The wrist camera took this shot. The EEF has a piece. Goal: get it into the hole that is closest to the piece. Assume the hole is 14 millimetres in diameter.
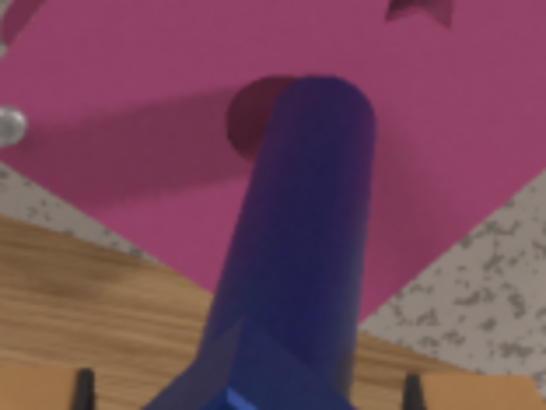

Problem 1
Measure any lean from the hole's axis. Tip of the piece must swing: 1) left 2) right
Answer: 1
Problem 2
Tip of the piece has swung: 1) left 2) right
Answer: 2
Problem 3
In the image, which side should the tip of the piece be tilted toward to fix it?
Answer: Left
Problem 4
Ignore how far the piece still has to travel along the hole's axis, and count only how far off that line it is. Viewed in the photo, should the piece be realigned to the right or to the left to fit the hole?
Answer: Left
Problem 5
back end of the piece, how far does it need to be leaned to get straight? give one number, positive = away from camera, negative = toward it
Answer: +7.7°
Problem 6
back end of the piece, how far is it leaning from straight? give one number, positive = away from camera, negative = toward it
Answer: -7.7°
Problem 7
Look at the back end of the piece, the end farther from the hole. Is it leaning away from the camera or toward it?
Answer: Toward it
